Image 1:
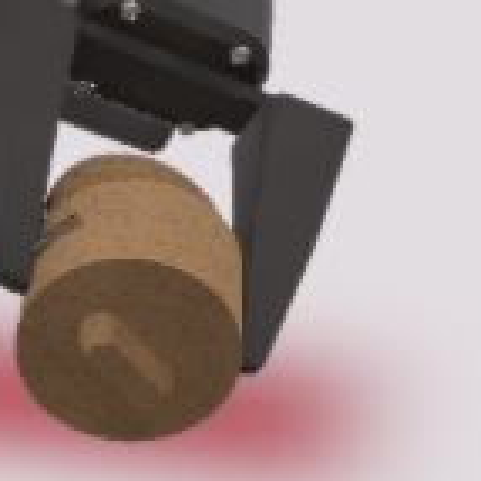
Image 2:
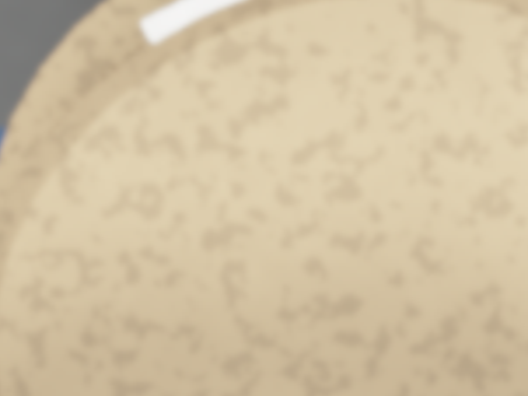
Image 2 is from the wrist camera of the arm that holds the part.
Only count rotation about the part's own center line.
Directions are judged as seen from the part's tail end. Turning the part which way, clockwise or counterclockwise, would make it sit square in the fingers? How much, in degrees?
Clockwise, 24°
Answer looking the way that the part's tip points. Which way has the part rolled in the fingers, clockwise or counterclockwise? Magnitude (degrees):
Counterclockwise, 24°
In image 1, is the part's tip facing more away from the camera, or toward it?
Toward
